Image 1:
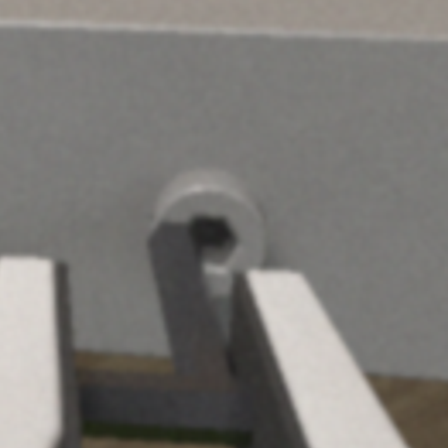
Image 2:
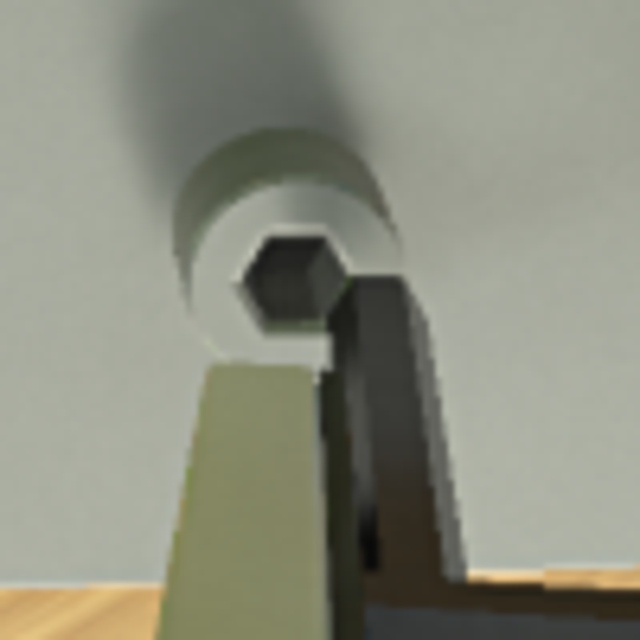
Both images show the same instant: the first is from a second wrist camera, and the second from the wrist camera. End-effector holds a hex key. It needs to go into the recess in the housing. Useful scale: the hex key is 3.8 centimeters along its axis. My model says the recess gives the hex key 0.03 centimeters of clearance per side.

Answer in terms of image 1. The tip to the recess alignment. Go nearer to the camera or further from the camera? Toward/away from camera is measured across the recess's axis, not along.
further
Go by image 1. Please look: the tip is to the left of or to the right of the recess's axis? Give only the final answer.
left
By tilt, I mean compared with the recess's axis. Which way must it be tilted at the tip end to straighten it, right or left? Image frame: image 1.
right
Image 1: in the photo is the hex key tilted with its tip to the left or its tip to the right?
left
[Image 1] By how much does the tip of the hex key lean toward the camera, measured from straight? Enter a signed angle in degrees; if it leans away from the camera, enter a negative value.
4°
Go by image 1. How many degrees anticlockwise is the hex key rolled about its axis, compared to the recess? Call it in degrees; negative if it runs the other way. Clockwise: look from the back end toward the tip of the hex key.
-2
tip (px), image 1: [171, 241]
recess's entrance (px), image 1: [209, 243]
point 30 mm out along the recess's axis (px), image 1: [212, 358]
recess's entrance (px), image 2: [296, 282]
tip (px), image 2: [376, 314]
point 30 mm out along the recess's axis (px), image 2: [389, 579]
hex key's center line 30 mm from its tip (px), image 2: [407, 585]
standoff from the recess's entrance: 2.6 mm
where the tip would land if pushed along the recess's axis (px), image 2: [369, 293]
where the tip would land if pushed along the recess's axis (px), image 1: [171, 233]
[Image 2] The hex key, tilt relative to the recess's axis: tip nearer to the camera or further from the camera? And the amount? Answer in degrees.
further, 6°
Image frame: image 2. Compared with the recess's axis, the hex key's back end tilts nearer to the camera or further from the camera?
nearer
